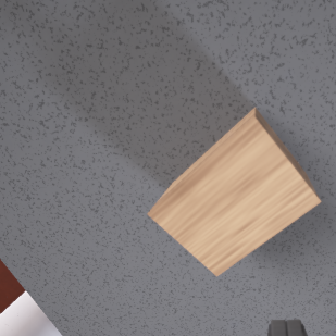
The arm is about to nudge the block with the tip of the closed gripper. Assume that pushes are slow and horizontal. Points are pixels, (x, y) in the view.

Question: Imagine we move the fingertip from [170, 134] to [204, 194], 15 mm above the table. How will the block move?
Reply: It slides, and turns counterclockwise by about 25° (seen from above).
